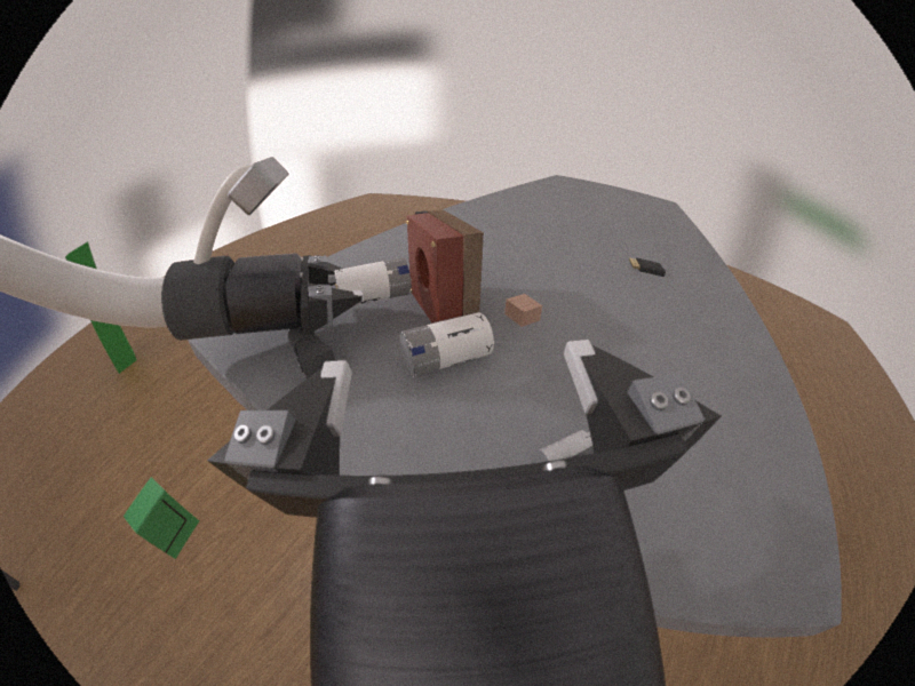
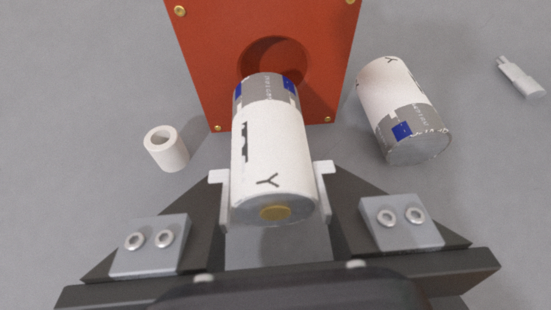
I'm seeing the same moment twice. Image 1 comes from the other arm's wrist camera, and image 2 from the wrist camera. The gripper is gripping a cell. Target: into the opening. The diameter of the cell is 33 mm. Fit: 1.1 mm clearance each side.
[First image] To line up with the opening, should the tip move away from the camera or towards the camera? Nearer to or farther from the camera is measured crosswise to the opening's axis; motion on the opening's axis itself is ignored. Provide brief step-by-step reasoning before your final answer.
The first image: tip at [406, 276], opening at [422, 269]
The second image: tip at [265, 99], opening at [274, 71]
Let g be the gap along the axis, d the offset away from the first image's camera, and s the offset downward in the first image
s ≈ 3.5 mm
In the first image it looks 14.7 mm out along the axis: 0.96 g + 0.27 d = 14.7
In the second image it looks -6.2 mm across the axis (right is positive): -0.94 d + 0.35 s = -6.2
Solving: g = 13.1 mm, d = 7.9 mm
So: towards
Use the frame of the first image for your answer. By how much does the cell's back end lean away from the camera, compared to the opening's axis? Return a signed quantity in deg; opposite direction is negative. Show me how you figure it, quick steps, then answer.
If it were straight, the cell would be seen about 77° from end-on
It's seen about 77° from end-on
Its back end leans 77 - 77 = 0°
So: 0
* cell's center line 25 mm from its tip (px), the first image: [378, 281]
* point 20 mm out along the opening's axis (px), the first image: [399, 273]
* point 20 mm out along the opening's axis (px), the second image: [277, 97]
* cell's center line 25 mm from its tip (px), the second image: [268, 136]
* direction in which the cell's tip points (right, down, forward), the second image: [-0.08, -0.81, 0.58]
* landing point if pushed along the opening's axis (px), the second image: [264, 82]
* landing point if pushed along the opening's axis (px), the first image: [420, 273]
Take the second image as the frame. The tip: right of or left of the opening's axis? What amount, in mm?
6.0 mm left
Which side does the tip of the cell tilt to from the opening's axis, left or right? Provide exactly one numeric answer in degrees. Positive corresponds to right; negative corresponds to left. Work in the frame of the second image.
0
